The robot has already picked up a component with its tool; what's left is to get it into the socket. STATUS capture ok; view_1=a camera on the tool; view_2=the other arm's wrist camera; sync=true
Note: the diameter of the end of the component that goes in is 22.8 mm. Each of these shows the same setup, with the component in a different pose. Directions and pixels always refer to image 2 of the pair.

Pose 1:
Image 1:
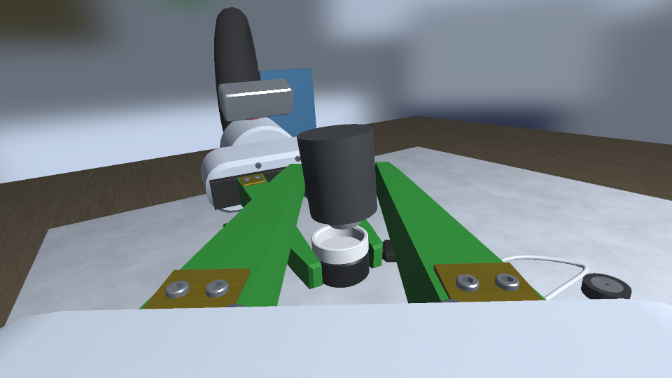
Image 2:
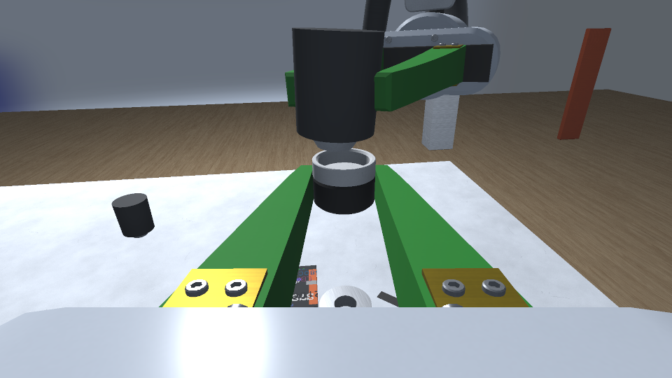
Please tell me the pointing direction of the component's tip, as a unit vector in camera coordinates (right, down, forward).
[-0.04, 0.90, 0.44]

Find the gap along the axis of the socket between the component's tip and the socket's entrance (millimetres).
6.7 mm

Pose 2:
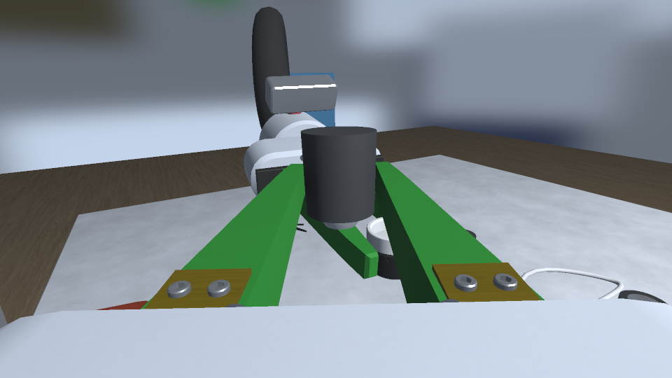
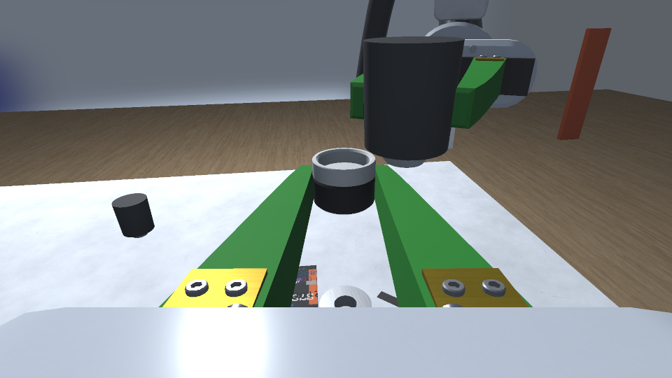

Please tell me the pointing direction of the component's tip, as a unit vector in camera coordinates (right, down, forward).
[0.02, 0.89, 0.46]

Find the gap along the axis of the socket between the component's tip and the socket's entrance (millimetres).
3.1 mm
